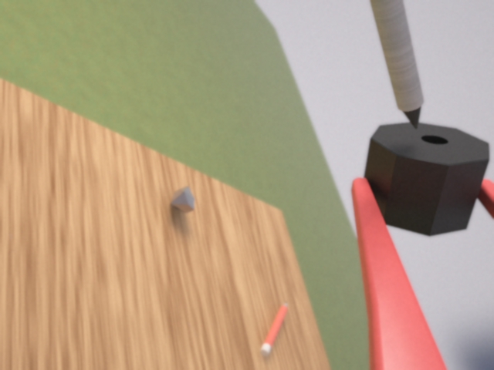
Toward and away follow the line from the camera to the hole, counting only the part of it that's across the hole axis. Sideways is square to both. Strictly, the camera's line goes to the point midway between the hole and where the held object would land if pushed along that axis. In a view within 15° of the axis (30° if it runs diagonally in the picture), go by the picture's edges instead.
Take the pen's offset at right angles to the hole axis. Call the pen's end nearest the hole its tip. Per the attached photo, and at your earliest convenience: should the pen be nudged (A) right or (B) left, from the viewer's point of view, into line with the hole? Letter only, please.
A
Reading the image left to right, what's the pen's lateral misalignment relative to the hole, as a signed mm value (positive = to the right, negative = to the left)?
-6.9 mm
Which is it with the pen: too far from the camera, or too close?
Too close to the camera, 7.3 mm.
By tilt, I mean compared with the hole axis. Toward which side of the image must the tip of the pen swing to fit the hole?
Left
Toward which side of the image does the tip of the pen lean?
Right
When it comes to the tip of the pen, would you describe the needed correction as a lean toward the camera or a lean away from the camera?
Toward
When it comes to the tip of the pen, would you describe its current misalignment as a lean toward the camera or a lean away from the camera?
Away
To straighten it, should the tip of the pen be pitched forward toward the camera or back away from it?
The tip should be pitched forward toward the camera.
